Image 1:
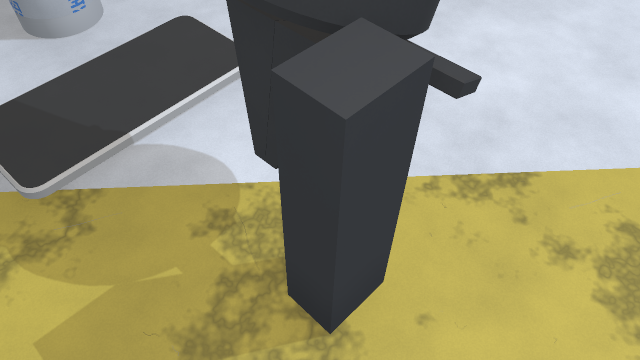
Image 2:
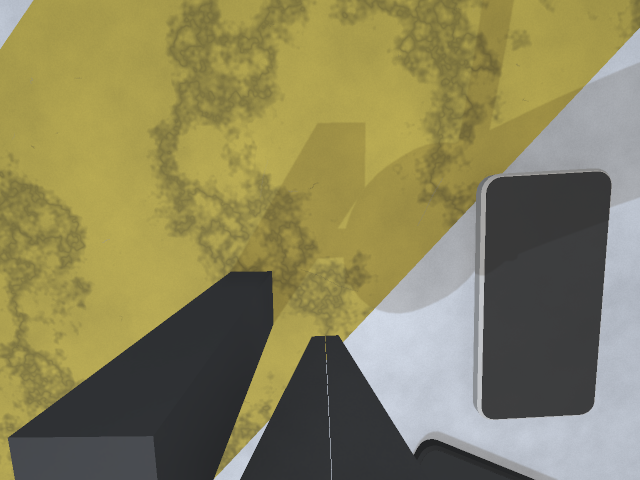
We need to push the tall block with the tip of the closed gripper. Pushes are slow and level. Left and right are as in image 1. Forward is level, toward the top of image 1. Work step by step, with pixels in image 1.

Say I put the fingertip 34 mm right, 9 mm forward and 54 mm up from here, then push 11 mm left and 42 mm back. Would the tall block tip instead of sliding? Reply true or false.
Center of mass: [342, 205]
Path: [365, 40] to [336, 119]
The push is 97 mm up, and the edge of the base is 21 mm past the center of mass.
Tipping takes table friction over about 0.2, and most tables have more.
Answer: true
